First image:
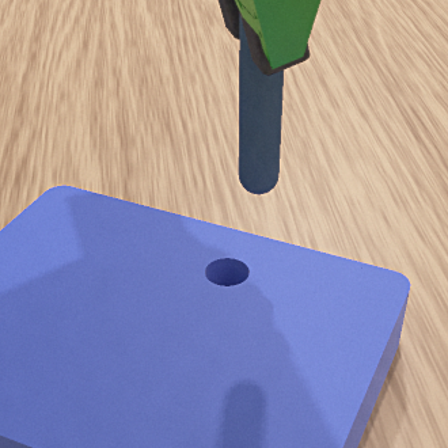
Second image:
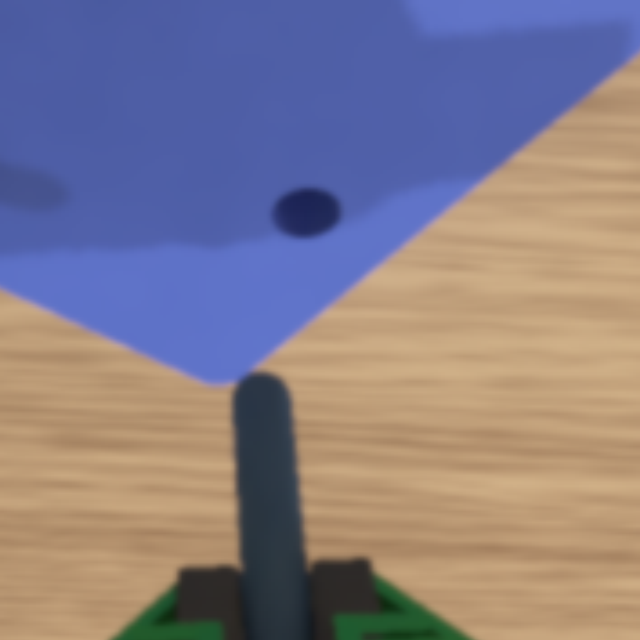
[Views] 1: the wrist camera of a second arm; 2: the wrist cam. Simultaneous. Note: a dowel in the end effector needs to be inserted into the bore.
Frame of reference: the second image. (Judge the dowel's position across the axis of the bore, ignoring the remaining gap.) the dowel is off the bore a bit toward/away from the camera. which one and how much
away, 3.5 mm
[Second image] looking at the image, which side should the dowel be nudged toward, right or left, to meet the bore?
right
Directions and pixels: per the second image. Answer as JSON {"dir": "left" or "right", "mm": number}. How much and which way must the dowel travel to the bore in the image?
{"dir": "right", "mm": 8.0}
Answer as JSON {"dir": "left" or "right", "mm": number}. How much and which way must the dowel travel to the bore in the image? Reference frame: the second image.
{"dir": "right", "mm": 8.0}
